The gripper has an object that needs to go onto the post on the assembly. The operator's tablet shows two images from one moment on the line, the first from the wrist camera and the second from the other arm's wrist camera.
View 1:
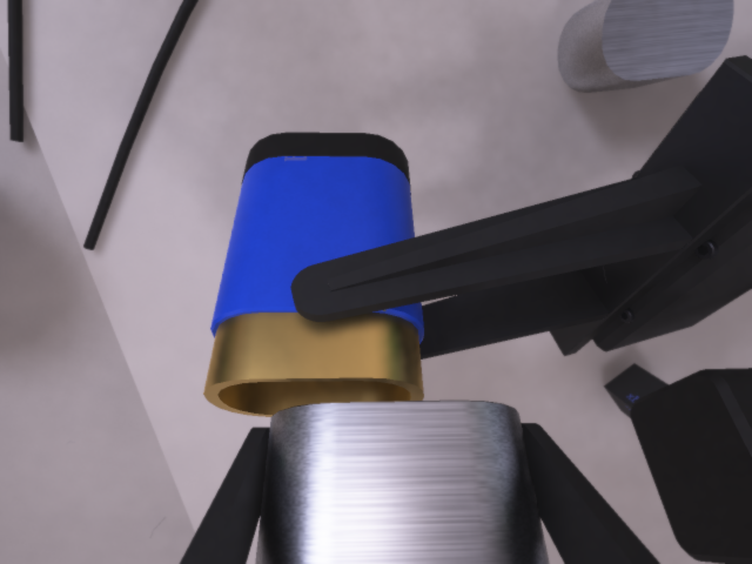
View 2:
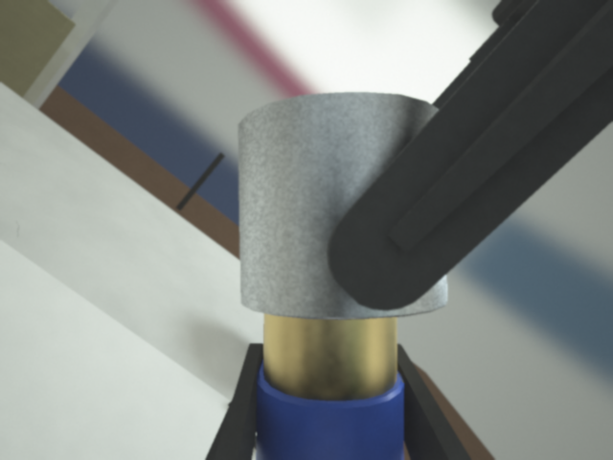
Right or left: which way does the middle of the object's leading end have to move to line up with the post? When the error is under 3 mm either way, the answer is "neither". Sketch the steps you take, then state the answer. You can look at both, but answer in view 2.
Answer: Leading end at (333, 288), post at (325, 297)
Gap along the axis ≈ 4.9 mm
Pushed straight on, it lands at (333, 311)
Its miss has a component of 8.2 px right
Scale that way ≈ 4.21 px/mm
Offset = 8.2 / 4.21 = 1.9 mm
=> neither
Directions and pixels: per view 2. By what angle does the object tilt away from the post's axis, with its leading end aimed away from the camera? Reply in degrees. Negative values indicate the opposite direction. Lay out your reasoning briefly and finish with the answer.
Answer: Leading end at (333, 288)
20 mm back along its center line: (331, 193)
If it were straight, that would be at (334, 193)
The difference has a component of 0.0 px closer to the camera
At about 0.71 px/mm, that's 0.0 / 0.71 = 0.0 mm
Its rear end leans asin(0.0 / 20) = 0° that way
=> 0
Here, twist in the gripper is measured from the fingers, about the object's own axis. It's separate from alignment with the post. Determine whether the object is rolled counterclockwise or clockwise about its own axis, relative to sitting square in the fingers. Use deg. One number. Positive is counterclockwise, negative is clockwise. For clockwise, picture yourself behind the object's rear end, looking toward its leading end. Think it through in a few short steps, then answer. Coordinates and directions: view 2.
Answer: Across its leading end, its midline runs from (251, 290) to (415, 286)
Square in the fingers, that would run from (251, 290) to (415, 286)
So it's rolled about 0°
=> 0
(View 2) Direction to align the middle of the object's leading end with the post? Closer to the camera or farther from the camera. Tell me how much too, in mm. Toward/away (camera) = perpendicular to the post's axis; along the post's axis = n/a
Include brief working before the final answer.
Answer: View 2: leading end at (333, 288), post at (325, 297)
View 1: leading end at (393, 420), post at (316, 400)
Let g be the gap along the axis, d the offset away from view 2's camera, and s the offset to the right in view 2
s ≈ 1.9 mm
In view 2 it looks 1.9 mm out along the axis: 0.99 g + 0.17 d = 1.9
In view 1 it looks 17.7 mm across the axis (right is positive): -1.0 d - 0.02 s = 17.7
Solving: g = 5.0 mm, d = -17.7 mm
=> farther, 17.7 mm
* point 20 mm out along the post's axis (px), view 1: (311, 496)
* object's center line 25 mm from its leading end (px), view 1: (400, 552)
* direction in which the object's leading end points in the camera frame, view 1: [-0.02, -0.86, 0.51]
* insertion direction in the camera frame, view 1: [-0.02, -0.85, 0.53]
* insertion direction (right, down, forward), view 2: [-0.01, 1.00, -0.02]
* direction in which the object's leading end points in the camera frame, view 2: [0.02, 1.00, -0.02]
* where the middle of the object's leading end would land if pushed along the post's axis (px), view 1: (392, 398)
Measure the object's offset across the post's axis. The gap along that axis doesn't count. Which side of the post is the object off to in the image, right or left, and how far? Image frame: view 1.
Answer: Right, 17.8 mm
